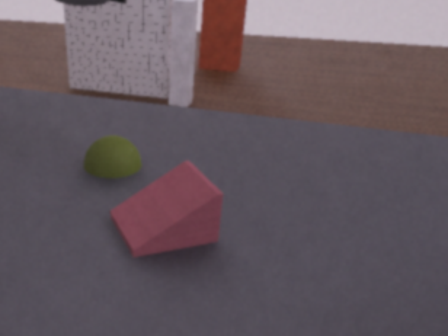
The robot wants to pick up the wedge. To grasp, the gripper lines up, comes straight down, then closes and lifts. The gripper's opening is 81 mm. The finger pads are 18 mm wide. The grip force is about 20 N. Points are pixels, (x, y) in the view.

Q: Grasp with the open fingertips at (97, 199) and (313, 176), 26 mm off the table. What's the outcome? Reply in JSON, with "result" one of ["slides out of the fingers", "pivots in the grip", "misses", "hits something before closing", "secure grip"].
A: {"result": "misses"}
